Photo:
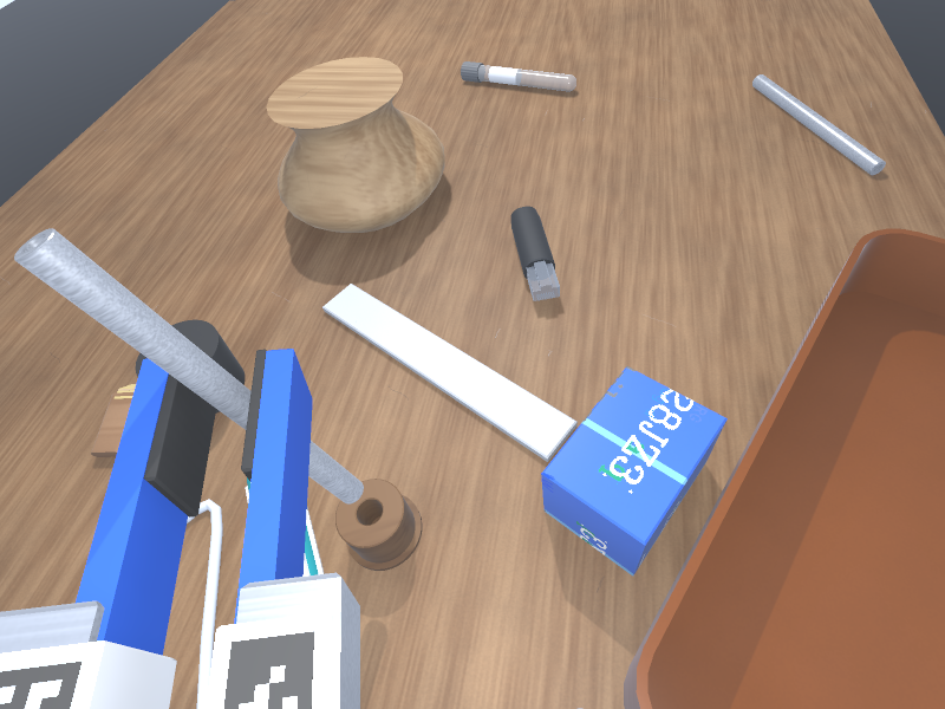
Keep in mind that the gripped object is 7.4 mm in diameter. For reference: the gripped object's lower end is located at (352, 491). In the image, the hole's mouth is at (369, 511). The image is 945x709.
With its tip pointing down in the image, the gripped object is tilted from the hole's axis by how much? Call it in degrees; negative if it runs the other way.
+2

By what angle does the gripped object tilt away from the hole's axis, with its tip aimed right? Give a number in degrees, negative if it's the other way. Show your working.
Tip at (352, 491)
50 mm back along its center line: (234, 399)
If it were straight, that would be at (278, 400)
The difference has a component of 50.2 px left
At about 4.35 px/mm, that's 50.2 / 4.35 = 11.5 mm
Its tail end leans asin(11.5 / 50) = 13° that way, so its tip points right
=> +13

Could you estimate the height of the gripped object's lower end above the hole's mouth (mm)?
16.5 mm

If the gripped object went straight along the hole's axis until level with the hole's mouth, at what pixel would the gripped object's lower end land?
(368, 512)
